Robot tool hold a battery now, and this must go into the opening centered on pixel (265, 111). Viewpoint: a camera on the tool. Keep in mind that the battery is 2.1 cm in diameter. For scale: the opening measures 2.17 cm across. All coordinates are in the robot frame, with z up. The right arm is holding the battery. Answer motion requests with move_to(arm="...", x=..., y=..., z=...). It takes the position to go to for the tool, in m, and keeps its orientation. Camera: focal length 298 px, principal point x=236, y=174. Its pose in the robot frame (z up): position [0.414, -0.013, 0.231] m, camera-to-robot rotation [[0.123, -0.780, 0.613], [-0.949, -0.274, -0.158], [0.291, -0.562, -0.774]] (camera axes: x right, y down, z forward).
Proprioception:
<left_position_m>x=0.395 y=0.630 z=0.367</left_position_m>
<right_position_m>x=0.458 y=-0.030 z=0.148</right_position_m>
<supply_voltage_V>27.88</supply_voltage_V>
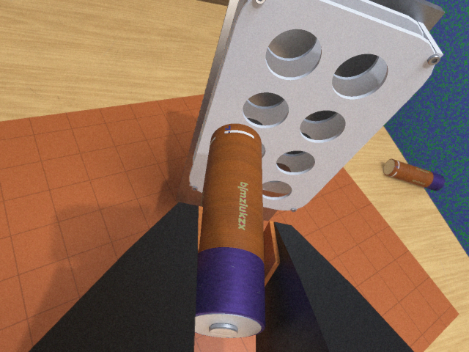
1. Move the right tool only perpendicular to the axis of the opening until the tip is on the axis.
move_to(arm="right", x=0.459, y=-0.043, z=0.148)
